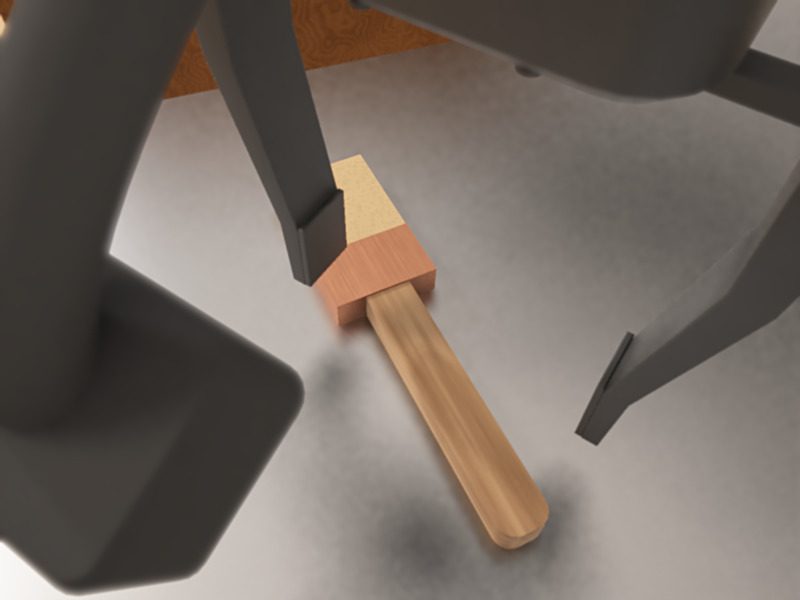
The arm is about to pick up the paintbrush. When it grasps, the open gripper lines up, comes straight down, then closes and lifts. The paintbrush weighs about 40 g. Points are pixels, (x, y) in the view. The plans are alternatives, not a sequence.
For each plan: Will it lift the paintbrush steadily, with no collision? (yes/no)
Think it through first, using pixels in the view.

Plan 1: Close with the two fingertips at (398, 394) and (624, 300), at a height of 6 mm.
Way in: clear.
The fingers overlap it by 6 mm from their tips.
Width at the pads: 26 mm
Once gripped, the pads press on it head-on.
Weight: about 40 g
Center of mass: (387, 298), 40 mm horizontally from the middle of where it's gripped
The pads can hold that.
Answer: yes

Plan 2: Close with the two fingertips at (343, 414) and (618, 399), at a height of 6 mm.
Way in: clear.
The fingers overlap it by 6 mm from their tips.
Width at the pads: 31 mm
Once gripped, the pads press on it head-on.
Weight: about 40 g
Center of mass: (387, 298), 52 mm horizontally from the middle of where it's gripped
The pads can hold that.
Answer: yes

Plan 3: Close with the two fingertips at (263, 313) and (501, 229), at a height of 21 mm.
Way in: clear.
Between the pads: nothing. They close 8 mm short of it.
Answer: no

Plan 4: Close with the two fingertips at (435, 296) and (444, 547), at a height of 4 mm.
Way in: a finger hits the paintbrush at (410, 278).
Answer: no

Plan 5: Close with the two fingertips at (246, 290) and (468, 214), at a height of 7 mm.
Way in: clear.
The fingers overlap it by 6 mm from their tips.
Width at the pads: 41 mm
Once gripped, the pads press on it head-on.
Weight: about 40 g
Center of mass: (387, 298), 26 mm horizontally from the middle of where it's gripped
The pads can hold that.
Answer: yes

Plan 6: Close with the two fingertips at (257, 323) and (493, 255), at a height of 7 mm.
Way in: clear.
The fingers overlap it by 6 mm from their tips.
Width at the pads: 42 mm
Once gripped, the pads press on it head-on.
Weight: about 40 g
Center of mass: (387, 298), 5 mm horizontally from the middle of where it's gripped
The pads can hold that.
Answer: yes
